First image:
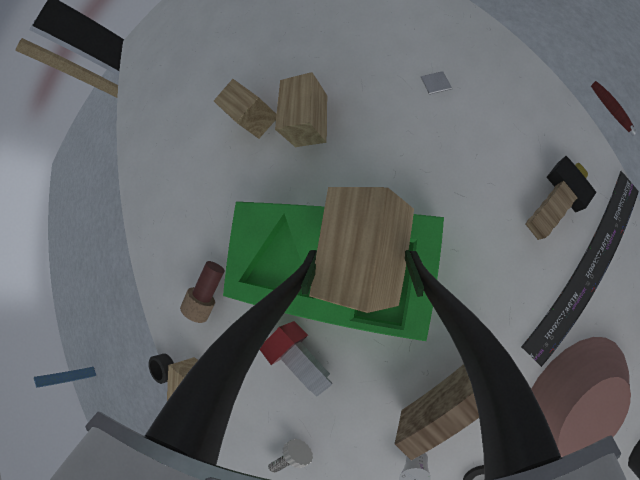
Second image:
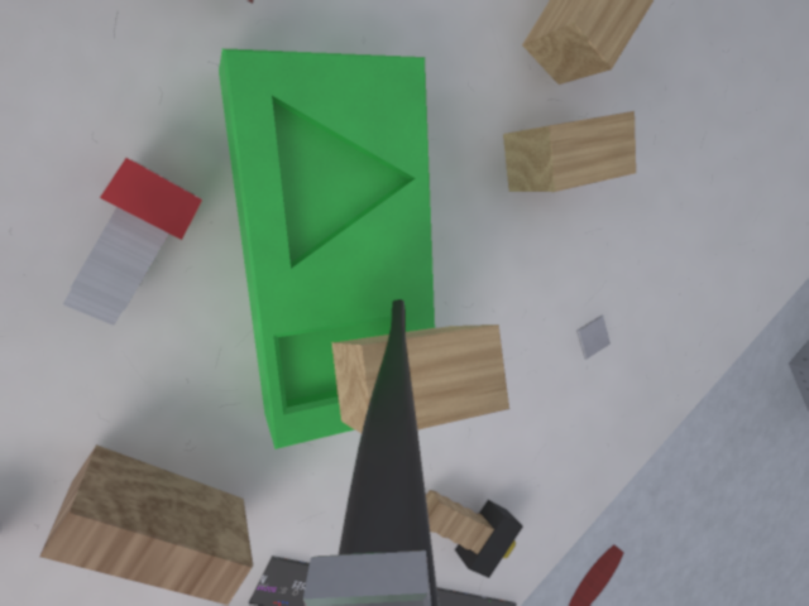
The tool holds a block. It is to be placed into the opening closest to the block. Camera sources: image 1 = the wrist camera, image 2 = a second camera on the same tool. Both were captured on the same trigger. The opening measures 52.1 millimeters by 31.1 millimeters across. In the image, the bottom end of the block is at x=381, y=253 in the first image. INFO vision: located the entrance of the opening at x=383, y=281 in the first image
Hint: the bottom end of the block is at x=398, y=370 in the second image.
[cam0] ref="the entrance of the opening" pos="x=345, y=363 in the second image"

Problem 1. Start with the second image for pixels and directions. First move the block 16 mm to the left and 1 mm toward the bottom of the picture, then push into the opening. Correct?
No. Tilt the block's back end 15.6 deg toward the bottom of the picture, pivoting on its leading end. Then make that move, and push it straight in.
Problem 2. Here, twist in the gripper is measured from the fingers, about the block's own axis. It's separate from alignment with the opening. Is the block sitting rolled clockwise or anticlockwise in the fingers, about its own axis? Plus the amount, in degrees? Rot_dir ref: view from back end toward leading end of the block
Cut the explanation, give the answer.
clockwise, 9.9 deg
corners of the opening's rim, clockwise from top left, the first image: x=364, y=236, x=413, y=242, x=401, y=326, x=352, y=318
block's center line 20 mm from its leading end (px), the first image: x=365, y=249
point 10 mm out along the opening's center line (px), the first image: x=381, y=282
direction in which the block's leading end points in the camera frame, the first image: [0.59, 0.14, 0.80]
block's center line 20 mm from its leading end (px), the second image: x=418, y=374
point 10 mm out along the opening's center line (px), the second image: x=351, y=370
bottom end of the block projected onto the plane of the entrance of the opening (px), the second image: x=381, y=355
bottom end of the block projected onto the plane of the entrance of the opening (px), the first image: x=386, y=255
